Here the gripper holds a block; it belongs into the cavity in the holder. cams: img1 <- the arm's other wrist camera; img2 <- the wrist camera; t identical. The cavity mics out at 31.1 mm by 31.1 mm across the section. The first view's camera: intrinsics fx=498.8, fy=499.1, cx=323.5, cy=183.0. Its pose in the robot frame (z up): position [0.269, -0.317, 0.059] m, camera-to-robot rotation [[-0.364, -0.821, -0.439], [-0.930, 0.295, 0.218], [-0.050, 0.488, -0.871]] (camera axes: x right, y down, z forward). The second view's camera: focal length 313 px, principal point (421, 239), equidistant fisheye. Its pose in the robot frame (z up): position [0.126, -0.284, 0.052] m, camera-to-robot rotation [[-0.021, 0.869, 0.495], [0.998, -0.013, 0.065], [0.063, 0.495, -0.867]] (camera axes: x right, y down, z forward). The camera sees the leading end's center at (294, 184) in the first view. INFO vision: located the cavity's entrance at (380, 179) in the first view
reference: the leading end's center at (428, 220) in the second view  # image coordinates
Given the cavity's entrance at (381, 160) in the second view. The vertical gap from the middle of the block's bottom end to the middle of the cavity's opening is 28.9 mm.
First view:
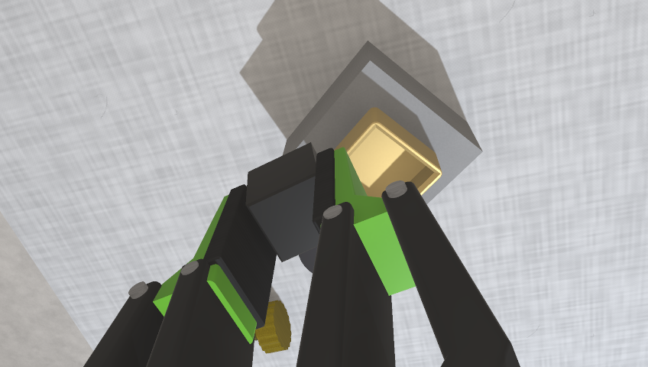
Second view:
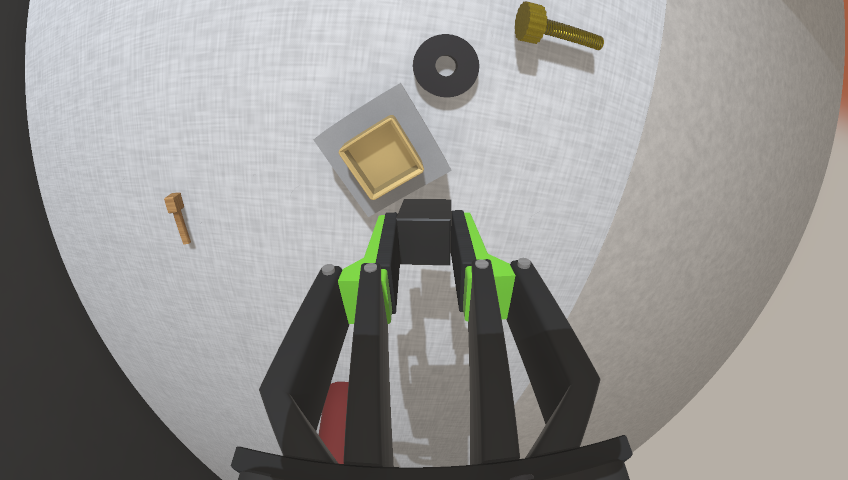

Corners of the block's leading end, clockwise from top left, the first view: (250, 171), (309, 143), (336, 195), (280, 221)
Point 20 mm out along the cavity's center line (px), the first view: (382, 204)
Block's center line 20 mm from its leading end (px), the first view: (298, 212)
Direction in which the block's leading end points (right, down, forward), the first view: [-0.11, -0.44, 0.89]
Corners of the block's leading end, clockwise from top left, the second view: (405, 199), (450, 200), (449, 239), (407, 238)
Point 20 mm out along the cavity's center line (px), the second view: (379, 171)
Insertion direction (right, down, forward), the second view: [-0.06, -0.49, 0.87]
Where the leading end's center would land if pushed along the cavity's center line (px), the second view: (424, 198)
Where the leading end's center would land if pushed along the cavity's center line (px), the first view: (301, 148)
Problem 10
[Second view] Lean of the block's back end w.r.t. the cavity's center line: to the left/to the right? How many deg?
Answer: Left, 9°
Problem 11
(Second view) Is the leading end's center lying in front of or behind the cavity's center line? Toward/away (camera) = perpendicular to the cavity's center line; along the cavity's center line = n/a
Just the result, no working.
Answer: Behind
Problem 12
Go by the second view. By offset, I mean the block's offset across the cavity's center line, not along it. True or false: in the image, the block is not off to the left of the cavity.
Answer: True
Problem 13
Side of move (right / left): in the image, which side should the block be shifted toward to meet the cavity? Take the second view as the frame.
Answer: Left
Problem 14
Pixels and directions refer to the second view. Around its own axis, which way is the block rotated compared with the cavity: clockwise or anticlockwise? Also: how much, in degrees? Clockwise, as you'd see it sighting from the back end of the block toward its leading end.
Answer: Clockwise, 28°
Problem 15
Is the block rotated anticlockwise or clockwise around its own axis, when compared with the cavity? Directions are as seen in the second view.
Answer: Clockwise
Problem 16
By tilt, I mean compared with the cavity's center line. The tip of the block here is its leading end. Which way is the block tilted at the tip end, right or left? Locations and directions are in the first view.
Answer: Left
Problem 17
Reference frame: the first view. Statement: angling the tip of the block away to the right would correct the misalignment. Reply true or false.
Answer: true
